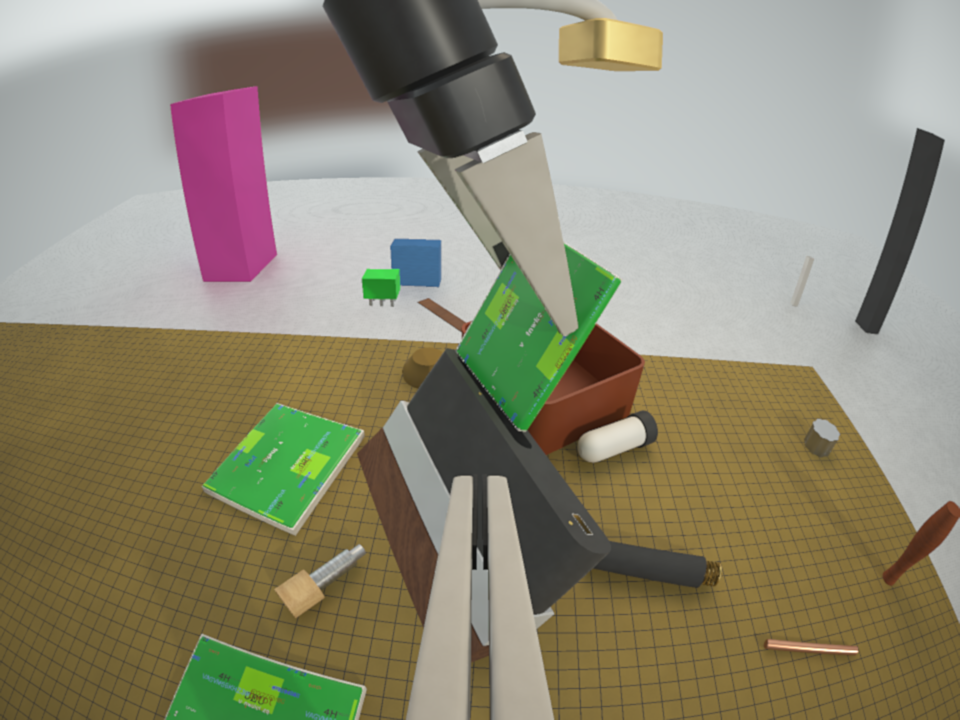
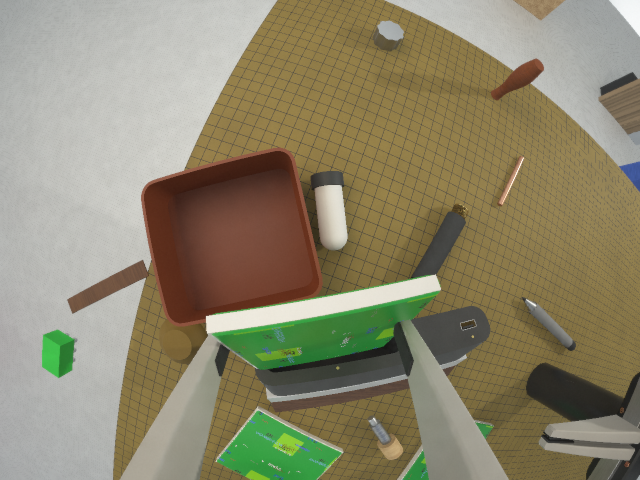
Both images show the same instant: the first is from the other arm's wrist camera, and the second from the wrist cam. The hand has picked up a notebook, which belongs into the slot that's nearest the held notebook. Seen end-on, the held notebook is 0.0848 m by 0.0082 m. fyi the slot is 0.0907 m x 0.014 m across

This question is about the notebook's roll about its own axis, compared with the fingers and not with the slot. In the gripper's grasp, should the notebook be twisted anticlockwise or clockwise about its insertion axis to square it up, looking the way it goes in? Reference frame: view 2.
Clockwise
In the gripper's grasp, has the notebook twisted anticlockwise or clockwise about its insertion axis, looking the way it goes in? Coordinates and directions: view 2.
Anticlockwise
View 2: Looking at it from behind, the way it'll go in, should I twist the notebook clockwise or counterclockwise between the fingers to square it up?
clockwise
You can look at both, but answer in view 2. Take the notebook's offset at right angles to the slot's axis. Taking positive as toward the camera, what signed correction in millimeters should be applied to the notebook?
-1.9 mm
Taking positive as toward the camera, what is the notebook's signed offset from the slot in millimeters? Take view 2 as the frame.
+1.9 mm
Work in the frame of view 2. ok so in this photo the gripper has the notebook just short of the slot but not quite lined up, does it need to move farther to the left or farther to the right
farther to the right
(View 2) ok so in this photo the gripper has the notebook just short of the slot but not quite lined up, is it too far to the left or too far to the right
too far to the left
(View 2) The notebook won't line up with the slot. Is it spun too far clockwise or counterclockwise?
It's spun 2° too far counterclockwise.
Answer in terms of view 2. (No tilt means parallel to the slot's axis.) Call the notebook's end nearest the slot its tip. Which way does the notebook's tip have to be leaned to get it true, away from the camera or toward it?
Toward
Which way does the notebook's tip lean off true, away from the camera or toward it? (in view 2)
Away
